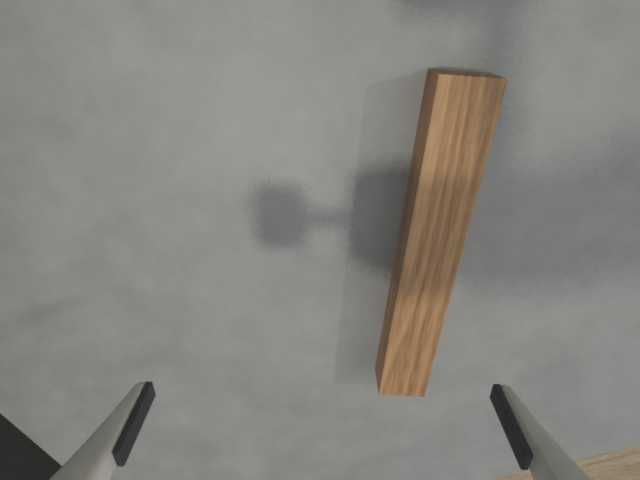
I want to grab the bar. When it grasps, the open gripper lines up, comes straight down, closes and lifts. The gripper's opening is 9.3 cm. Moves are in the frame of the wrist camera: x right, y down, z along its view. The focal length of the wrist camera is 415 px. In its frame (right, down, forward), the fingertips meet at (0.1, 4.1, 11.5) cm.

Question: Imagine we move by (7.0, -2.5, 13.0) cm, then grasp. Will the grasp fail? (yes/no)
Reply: no

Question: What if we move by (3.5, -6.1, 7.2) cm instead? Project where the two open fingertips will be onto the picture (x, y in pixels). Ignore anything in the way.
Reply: (296, 195) and (503, 196)

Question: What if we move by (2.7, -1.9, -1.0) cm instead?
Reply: (245, 325) and (614, 327)

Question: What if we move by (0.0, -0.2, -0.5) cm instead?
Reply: (146, 388) and (498, 390)

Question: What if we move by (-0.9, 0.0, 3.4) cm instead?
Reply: (168, 353) and (427, 355)

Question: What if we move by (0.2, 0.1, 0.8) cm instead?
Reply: (170, 380) and (484, 382)

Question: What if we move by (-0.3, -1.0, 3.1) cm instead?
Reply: (180, 328) and (444, 329)

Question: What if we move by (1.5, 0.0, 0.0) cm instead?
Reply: (209, 387) and (545, 389)
